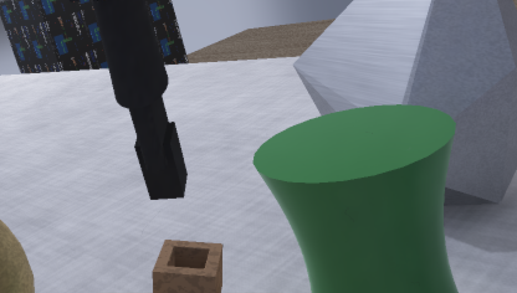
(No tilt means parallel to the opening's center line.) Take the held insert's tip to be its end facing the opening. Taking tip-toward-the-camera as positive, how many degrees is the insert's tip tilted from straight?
-16 degrees
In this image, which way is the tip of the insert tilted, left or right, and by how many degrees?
Right, 10 degrees
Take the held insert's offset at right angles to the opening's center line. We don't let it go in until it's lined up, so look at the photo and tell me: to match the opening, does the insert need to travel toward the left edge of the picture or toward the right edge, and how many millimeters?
Toward the right edge, 2.5 mm
